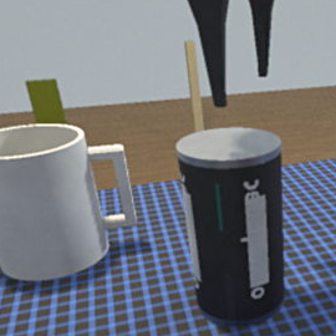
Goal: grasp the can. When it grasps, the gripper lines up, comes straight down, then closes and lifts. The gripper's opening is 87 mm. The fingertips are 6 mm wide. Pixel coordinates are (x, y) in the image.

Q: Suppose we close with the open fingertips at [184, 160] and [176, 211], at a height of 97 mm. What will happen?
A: It slips out as the fingers close.
